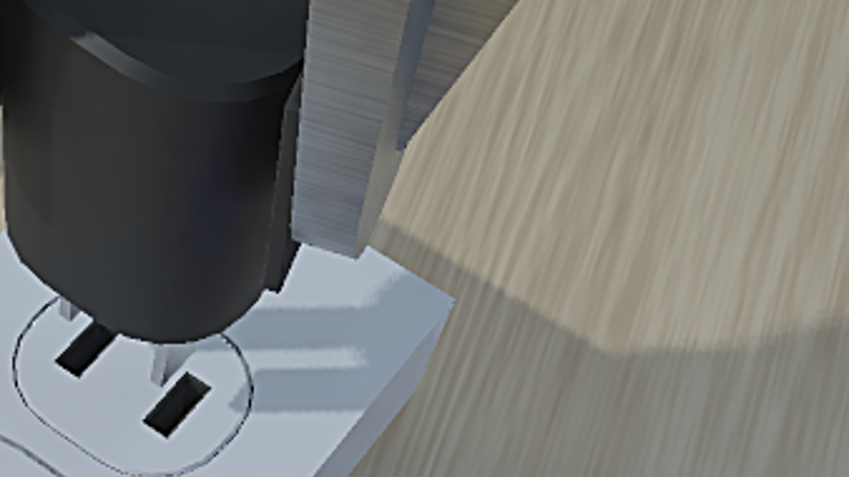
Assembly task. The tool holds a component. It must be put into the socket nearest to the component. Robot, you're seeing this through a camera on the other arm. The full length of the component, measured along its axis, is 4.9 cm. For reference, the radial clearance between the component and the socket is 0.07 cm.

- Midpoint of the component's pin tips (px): [127, 334]
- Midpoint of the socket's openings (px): [132, 374]
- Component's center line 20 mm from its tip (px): [143, 215]
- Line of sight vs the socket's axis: 33 degrees
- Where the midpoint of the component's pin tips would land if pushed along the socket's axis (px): [126, 362]
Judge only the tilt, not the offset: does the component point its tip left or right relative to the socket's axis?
Left
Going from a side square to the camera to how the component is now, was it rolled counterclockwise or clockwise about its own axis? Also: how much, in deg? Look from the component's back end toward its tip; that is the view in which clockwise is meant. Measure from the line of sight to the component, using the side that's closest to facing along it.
Clockwise, 32 degrees
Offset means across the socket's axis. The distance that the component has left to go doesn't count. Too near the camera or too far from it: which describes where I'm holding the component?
Too far from it.
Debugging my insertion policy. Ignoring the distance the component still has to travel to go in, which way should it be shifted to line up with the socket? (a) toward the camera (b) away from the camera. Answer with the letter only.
a
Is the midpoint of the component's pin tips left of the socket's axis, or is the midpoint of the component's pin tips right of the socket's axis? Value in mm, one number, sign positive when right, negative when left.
-1
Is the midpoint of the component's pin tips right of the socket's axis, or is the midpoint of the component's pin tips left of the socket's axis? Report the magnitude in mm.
Left, 1 mm
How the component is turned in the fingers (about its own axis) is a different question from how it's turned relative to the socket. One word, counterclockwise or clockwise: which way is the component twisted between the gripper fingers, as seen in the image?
clockwise
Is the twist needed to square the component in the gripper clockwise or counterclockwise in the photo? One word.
counterclockwise
